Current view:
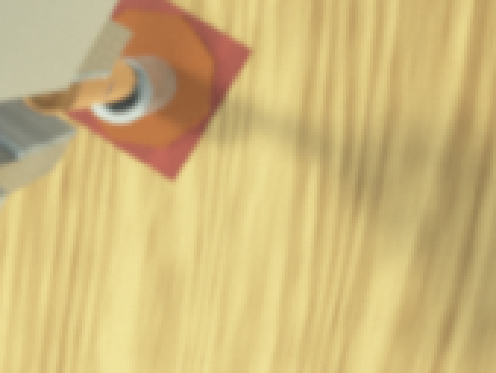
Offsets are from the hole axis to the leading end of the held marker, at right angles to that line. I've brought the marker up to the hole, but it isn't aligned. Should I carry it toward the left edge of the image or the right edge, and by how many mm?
The left edge, 2.8 mm
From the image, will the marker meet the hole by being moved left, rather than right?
Yes
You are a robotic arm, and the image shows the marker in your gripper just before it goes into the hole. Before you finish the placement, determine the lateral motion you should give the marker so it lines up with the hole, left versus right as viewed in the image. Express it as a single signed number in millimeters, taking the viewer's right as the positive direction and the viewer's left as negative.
-2.8 mm
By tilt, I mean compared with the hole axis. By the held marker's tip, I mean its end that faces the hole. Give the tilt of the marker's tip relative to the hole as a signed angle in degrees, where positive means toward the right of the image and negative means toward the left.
-4.7°
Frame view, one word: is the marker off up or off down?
up
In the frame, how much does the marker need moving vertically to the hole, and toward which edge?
4.9 mm, toward the bottom edge
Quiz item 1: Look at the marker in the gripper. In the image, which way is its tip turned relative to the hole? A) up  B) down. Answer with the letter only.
B
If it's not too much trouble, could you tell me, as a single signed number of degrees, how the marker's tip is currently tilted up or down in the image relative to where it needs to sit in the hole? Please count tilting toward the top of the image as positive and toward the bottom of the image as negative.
-2.1°
